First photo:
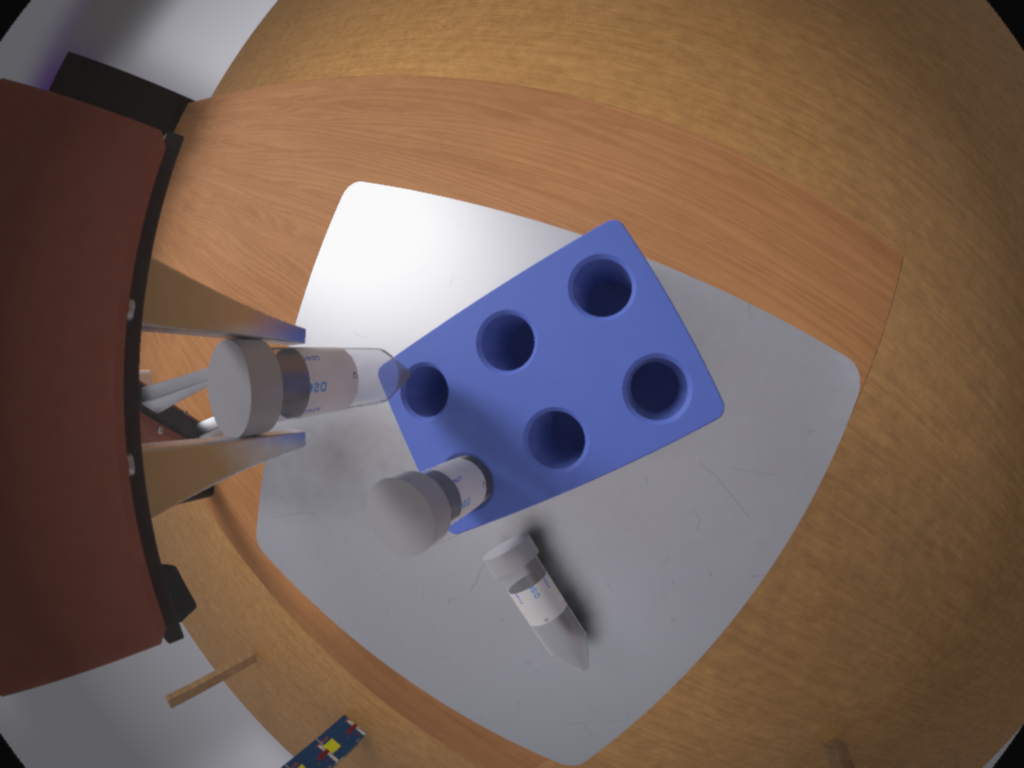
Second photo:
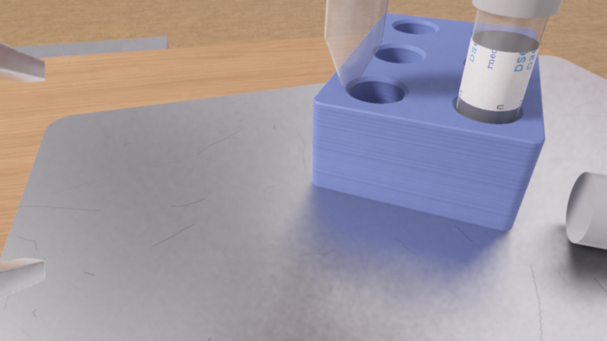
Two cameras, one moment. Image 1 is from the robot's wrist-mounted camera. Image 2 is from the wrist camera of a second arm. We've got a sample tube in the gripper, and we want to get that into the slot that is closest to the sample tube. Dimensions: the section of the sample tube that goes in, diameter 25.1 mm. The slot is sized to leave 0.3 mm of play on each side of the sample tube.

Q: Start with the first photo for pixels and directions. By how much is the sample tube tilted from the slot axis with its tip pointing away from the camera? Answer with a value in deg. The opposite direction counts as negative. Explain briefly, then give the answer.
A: If it were straight, the sample tube would be seen about 36° from end-on
It's seen about 36° from end-on
Its rear end leans 36 - 36 = 0°
Answer: 0
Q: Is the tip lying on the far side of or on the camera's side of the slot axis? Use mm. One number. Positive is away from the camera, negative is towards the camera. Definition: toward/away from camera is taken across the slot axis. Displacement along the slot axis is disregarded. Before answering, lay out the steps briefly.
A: The first photo: tip at [405, 373], slot at [424, 391]
The second photo: tip at [348, 84], slot at [377, 89]
Let g be the gap along the axis, d the offset away from the first photo's camera, and s the offset downward in the first photo
s ≈ -9.1 mm
In the first photo it looks 9.0 mm out along the axis: 0.55 g + 0.84 d + 0.04 s = 9.0
In the second photo it looks 1.0 mm out along the axis: 0.91 g - 0.34 d - 0.26 s = 1.0
Solving: g = 2.1 mm, d = 9.7 mm
Answer: 9.7
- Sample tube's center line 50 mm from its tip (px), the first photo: [333, 379]
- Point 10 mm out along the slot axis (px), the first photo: [412, 392]
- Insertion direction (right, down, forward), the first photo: [0.35, -0.03, 0.94]
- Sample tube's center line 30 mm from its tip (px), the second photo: [355, 19]
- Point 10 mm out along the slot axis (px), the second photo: [379, 68]
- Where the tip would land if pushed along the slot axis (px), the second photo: [348, 88]
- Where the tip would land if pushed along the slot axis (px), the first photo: [407, 373]
